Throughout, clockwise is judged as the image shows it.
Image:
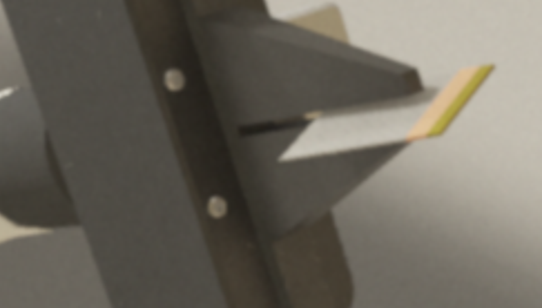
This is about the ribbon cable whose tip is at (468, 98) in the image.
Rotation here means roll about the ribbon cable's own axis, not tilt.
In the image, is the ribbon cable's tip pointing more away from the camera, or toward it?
Toward
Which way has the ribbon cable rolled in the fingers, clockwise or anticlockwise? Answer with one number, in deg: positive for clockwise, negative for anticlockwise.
-20
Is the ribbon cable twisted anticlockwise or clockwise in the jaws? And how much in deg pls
Anticlockwise, 20 degrees
